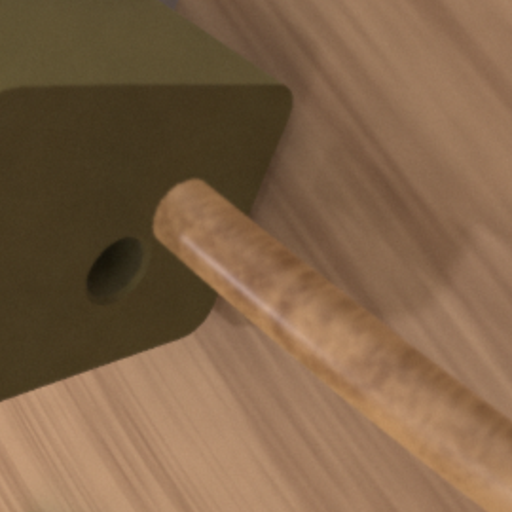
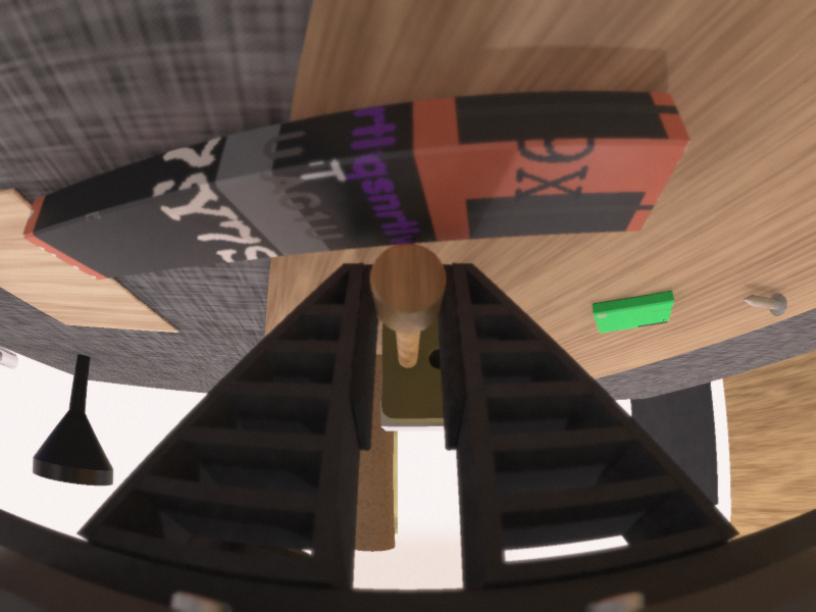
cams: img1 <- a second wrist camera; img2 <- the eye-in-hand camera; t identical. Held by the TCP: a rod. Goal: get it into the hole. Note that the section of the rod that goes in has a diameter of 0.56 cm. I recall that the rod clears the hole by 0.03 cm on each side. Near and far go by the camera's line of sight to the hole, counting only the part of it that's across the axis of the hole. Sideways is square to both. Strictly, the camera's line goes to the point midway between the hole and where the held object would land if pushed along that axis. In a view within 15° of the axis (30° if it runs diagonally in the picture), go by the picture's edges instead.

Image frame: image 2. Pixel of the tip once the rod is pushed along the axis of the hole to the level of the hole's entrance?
[407, 362]
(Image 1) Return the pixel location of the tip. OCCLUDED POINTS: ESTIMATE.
[177, 207]
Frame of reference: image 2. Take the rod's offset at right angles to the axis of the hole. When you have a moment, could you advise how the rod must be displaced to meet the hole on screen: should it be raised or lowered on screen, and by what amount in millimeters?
Raised, 1.2 mm
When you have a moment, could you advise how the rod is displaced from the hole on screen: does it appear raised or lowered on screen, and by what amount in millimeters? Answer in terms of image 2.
Lowered, 1.2 mm
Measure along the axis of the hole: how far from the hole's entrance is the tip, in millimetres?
5.0 mm
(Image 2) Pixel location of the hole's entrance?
[439, 358]
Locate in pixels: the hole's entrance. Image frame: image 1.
[118, 270]
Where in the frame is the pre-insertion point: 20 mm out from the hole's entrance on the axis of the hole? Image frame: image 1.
[282, 420]
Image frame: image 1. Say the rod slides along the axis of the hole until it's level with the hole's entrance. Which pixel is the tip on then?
[139, 174]
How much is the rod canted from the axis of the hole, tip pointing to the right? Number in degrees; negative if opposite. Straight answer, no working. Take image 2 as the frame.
0
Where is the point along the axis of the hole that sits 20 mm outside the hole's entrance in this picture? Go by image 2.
[444, 342]
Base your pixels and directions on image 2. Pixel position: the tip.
[407, 358]
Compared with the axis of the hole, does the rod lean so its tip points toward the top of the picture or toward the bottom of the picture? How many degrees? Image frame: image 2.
0 deg
